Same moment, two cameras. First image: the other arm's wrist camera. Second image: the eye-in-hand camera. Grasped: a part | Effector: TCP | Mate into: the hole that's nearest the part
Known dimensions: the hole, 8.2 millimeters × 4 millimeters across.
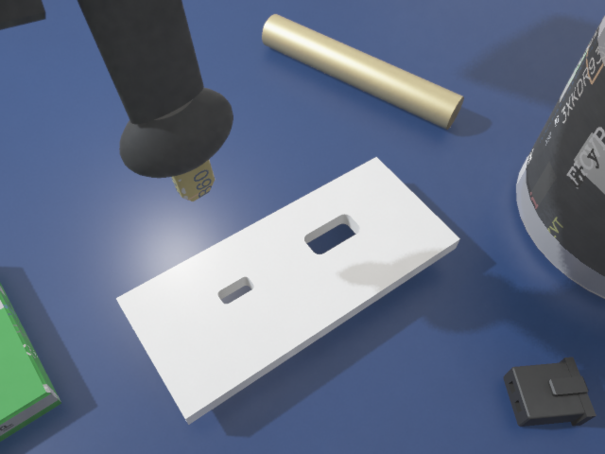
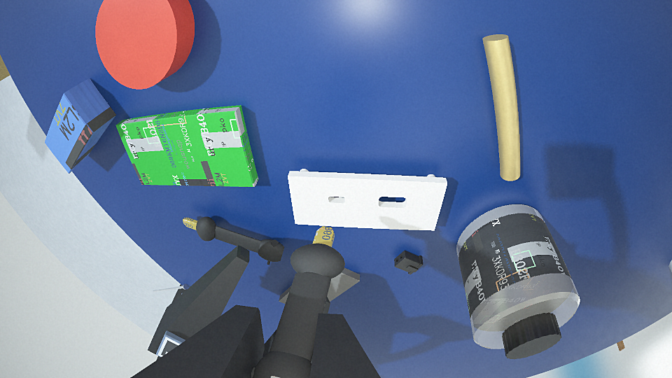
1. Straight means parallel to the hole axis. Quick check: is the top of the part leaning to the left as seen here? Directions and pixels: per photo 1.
Yes.

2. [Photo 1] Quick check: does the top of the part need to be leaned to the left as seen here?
No.

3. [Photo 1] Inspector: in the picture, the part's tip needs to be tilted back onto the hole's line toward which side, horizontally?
Left

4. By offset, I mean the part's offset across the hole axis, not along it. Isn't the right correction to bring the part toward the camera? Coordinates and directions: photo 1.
Yes

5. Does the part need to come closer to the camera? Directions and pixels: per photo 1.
Yes.

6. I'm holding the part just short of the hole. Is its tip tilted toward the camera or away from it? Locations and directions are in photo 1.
Away from the camera.

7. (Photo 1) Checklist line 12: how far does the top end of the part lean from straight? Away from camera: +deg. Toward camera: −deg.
-2°

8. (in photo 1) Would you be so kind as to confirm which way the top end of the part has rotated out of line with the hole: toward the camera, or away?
Toward

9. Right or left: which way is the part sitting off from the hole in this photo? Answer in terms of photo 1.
left

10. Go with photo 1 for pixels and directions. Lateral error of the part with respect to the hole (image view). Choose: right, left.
Left

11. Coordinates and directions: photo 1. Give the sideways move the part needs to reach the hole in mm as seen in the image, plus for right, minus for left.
+4.1 mm

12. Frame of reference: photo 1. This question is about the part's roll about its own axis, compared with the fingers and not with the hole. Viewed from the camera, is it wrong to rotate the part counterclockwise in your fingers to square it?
Yes

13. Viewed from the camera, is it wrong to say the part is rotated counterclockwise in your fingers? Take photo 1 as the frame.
No
